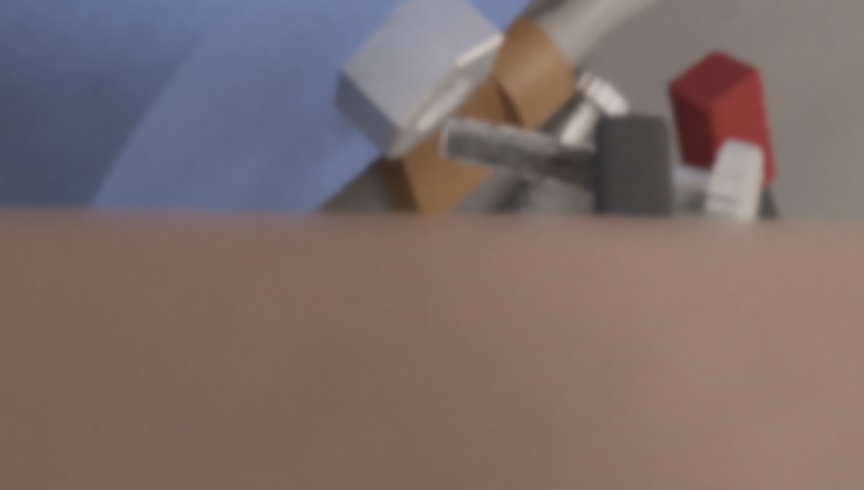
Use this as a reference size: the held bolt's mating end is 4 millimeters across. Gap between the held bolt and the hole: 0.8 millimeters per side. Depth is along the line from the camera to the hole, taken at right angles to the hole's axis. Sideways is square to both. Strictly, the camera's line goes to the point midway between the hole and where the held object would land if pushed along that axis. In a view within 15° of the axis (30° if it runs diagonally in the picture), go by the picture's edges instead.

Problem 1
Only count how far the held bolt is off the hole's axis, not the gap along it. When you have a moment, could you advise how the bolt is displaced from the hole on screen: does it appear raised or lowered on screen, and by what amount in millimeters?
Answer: Lowered, 2.3 mm

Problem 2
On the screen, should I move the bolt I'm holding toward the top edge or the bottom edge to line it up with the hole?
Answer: top

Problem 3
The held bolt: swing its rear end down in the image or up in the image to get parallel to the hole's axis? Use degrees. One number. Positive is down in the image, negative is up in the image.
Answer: 30

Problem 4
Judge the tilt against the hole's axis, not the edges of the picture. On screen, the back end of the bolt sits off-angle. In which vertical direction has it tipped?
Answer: Up
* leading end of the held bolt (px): (449, 137)
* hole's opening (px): (447, 99)
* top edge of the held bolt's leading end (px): (455, 115)
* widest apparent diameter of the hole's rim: 63 px
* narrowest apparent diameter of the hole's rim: 12 px
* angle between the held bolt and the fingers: 72°
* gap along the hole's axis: 3.0 mm
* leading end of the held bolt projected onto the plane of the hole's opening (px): (425, 113)
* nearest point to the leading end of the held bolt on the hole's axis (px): (471, 122)
